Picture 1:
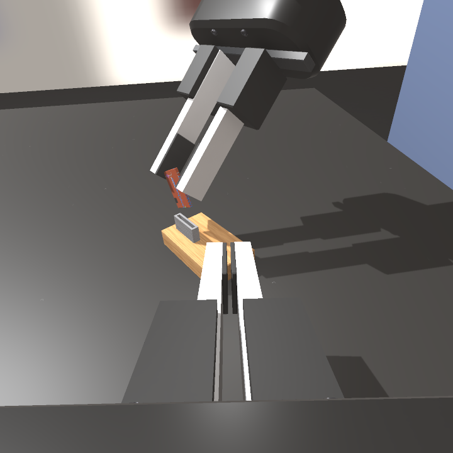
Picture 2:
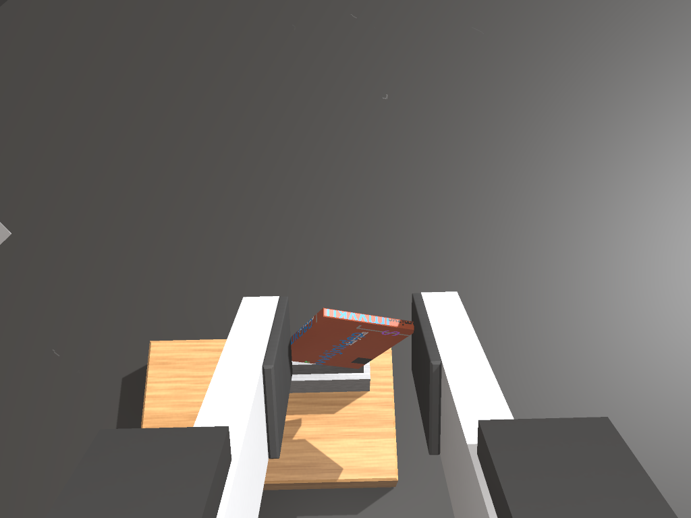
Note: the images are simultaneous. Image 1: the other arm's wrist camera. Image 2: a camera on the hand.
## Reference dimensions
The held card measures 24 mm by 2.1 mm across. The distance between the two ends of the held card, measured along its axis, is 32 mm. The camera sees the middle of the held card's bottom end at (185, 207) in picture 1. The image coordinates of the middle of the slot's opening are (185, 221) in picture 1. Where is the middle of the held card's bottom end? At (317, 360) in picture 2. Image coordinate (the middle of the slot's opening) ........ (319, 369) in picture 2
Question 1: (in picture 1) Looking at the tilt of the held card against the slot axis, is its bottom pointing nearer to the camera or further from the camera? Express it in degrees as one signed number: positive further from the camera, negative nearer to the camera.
-22.7
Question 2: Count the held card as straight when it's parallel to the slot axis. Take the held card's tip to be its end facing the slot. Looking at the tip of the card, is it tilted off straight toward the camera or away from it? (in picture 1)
Toward
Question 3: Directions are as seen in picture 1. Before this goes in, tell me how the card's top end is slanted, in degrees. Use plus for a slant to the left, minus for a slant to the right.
+12.9°
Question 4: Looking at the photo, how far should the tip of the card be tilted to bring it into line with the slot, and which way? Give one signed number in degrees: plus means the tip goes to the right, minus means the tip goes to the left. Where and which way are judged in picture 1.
-12.9°
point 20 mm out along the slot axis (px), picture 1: (182, 200)
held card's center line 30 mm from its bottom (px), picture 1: (171, 172)
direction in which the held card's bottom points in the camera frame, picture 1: [0.34, 0.91, 0.25]
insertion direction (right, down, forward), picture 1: [0.05, 0.81, 0.58]
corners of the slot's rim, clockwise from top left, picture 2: (276, 365), (363, 363), (363, 372), (276, 375)
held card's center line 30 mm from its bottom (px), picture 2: (367, 322)
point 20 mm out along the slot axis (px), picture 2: (316, 347)
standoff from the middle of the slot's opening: 13.0 mm
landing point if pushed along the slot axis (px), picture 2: (319, 373)
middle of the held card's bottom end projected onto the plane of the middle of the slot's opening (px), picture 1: (187, 220)
